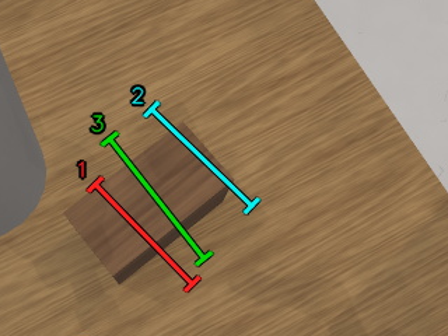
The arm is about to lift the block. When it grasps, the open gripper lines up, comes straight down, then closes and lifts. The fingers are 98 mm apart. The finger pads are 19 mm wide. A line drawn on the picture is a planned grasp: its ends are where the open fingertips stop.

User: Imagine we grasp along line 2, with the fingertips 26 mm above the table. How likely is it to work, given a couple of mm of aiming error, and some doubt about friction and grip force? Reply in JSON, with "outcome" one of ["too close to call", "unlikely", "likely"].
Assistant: {"outcome": "likely"}
